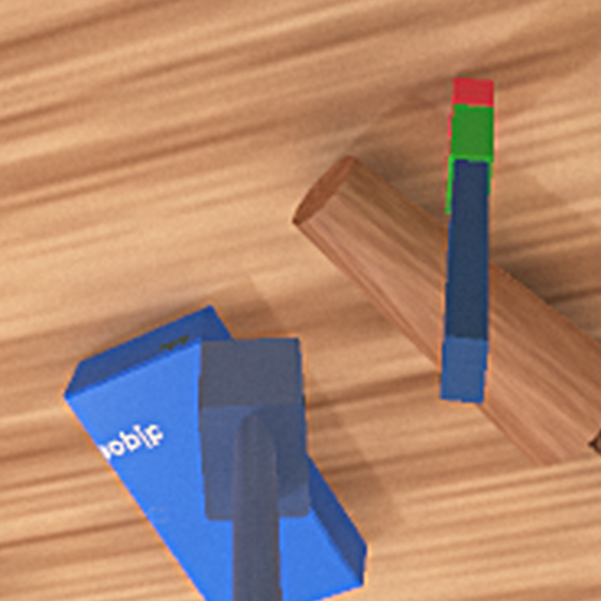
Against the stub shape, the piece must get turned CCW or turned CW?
CW
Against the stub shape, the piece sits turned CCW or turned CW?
CCW
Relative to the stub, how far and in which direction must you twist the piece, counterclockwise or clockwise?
Twist it 4.2° clockwise.
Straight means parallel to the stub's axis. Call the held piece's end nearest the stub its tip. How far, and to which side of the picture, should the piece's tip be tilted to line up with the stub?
9.6° to the right
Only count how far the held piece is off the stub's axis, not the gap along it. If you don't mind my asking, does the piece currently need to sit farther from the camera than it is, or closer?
closer
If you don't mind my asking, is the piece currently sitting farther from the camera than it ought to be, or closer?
farther
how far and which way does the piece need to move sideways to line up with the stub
22.9 mm right
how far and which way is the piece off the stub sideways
22.9 mm left
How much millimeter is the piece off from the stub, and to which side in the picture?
22.9 mm to the left
